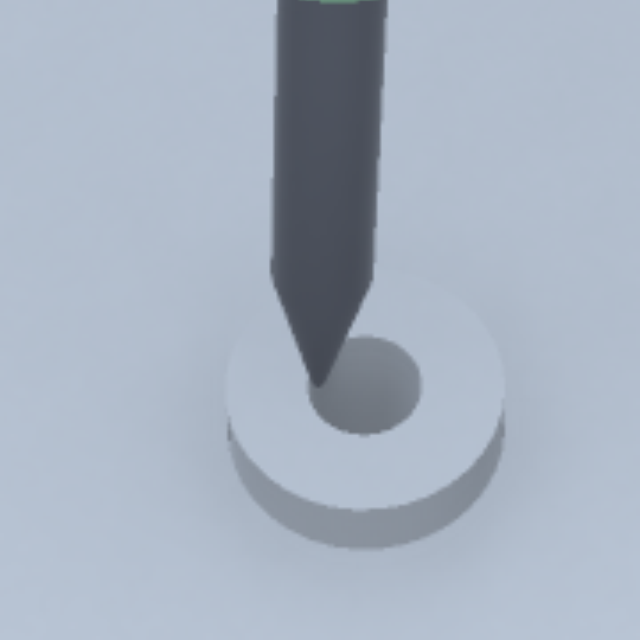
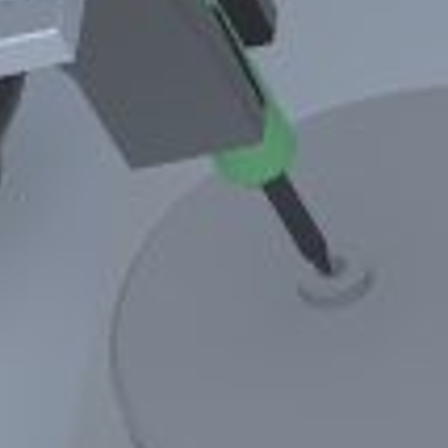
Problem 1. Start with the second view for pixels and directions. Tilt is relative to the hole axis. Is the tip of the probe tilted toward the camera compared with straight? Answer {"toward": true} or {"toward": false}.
{"toward": true}
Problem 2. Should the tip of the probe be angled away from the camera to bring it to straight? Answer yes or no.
yes
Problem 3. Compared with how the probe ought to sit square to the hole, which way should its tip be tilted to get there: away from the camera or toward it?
Away from the camera
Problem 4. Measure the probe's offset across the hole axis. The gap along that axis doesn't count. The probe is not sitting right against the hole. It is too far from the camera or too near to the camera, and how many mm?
Too near to the camera, by 2.0 mm.
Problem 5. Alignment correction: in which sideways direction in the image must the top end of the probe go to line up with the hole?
Right
